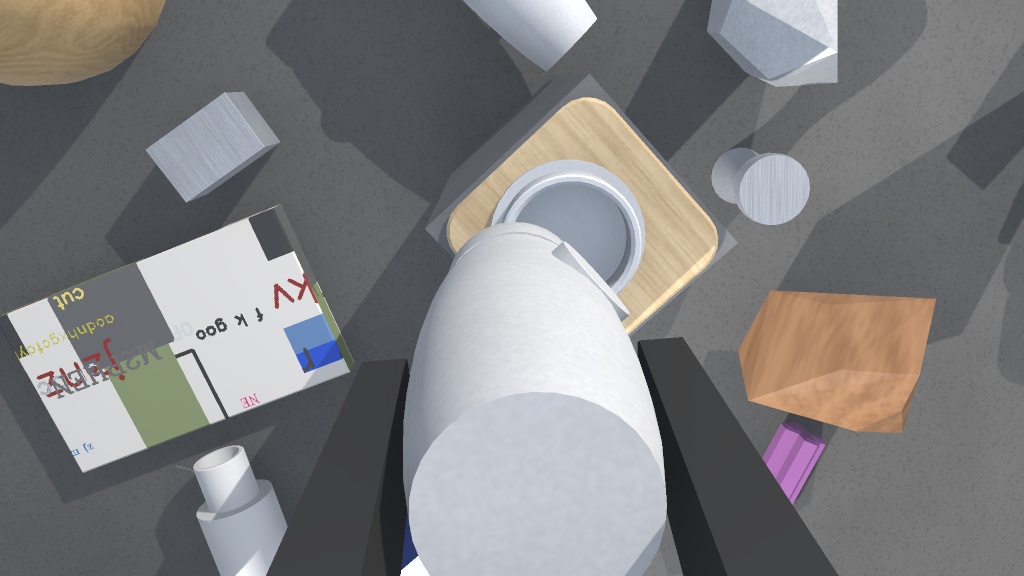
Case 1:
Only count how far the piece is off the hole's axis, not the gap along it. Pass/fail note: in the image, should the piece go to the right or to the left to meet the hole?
To the right
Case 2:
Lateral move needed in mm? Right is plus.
11.4 mm
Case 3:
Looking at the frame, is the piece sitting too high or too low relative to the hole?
Too low
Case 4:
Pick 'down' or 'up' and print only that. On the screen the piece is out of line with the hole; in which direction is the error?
down
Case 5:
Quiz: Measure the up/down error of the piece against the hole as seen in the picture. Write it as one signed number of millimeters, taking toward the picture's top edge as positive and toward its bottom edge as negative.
-2.6 mm
